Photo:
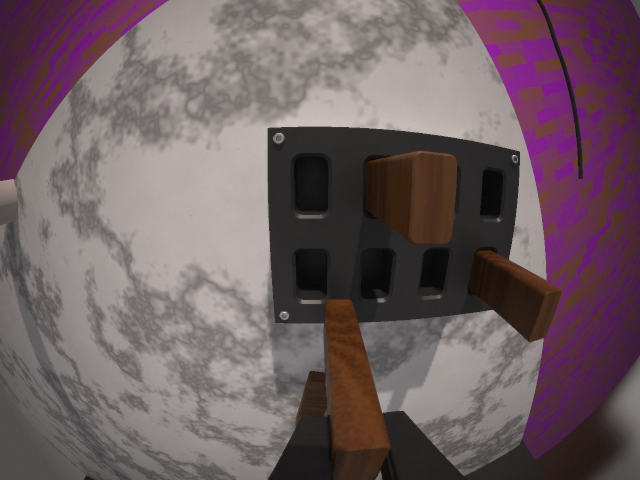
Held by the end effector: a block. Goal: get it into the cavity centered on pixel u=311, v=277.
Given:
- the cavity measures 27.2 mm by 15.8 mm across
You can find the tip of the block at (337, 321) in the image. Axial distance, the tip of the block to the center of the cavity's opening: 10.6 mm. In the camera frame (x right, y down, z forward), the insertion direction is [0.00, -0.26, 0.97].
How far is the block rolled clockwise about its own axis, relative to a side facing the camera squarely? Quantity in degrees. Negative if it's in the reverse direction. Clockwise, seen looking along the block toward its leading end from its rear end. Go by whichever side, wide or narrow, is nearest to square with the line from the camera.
9.1
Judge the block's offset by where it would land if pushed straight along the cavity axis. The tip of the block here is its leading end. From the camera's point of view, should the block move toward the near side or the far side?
Toward the near side.
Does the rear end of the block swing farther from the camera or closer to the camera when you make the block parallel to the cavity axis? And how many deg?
0.3 degrees farther
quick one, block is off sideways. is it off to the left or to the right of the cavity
to the right
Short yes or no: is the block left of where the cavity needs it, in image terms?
No
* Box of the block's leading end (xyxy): [324, 299, 351, 340]
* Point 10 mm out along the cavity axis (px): (311, 285)
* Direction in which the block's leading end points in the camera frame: [0.00, -0.25, 0.97]
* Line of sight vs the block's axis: 33.1 degrees
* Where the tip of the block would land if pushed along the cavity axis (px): (336, 310)
